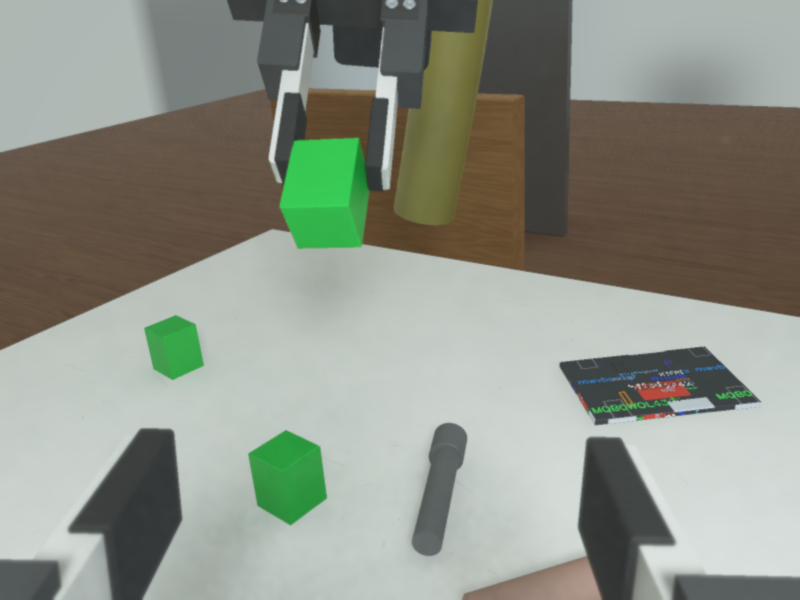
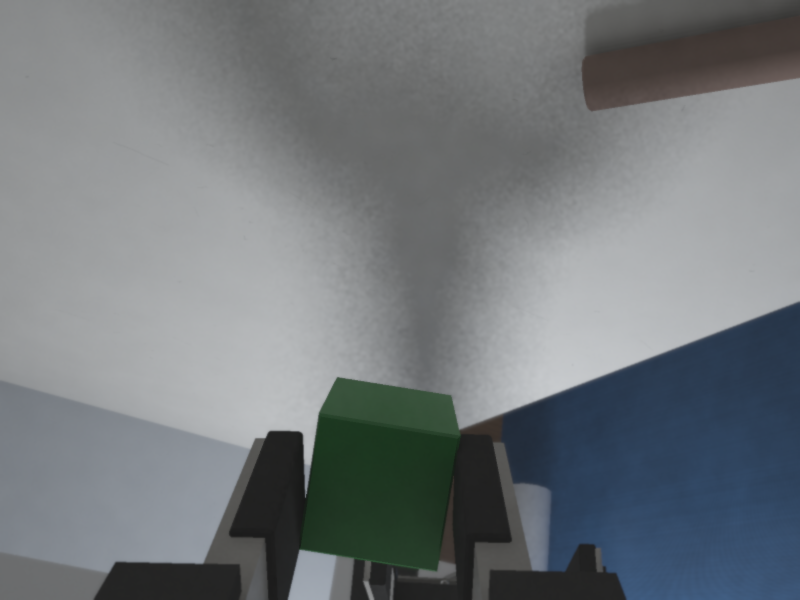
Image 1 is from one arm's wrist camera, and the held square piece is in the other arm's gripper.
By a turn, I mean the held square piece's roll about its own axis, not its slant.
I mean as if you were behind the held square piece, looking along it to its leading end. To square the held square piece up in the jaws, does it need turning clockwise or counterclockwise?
counterclockwise
